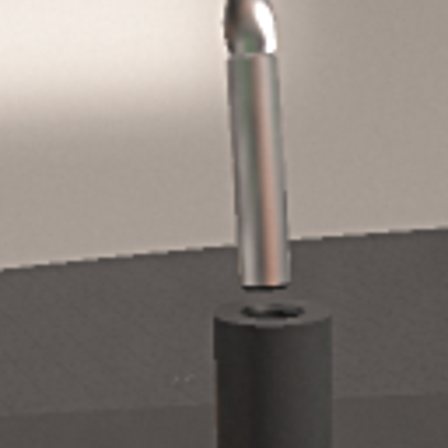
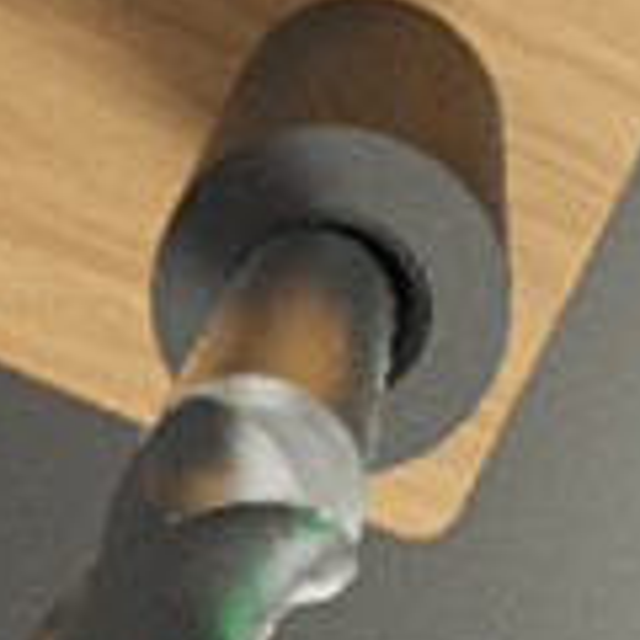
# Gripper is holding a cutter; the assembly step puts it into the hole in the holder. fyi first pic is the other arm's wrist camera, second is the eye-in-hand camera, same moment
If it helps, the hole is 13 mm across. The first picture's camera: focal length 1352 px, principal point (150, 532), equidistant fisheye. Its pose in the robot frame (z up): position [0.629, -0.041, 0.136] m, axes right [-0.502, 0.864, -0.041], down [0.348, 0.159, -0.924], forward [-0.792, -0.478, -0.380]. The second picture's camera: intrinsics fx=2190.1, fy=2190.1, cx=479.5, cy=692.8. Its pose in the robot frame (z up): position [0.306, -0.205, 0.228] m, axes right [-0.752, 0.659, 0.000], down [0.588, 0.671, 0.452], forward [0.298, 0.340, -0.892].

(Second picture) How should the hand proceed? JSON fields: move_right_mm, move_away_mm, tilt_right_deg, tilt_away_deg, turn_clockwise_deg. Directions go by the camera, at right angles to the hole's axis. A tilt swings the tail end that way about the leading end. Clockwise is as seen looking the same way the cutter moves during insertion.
{"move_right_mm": 1.4, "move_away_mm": 1.3, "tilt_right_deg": 1, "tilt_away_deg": 7, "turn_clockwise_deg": 0}
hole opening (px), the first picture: (272, 311)
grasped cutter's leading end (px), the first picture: (265, 288)
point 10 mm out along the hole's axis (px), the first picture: (271, 269)
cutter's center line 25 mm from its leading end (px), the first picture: (259, 181)
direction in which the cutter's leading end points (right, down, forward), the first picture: [0.07, 0.96, 0.27]
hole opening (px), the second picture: (331, 308)
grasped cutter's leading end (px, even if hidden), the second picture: (312, 309)
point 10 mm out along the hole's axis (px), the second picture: (322, 349)
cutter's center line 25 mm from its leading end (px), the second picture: (288, 377)
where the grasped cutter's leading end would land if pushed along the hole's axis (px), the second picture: (317, 288)
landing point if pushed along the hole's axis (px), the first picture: (266, 310)
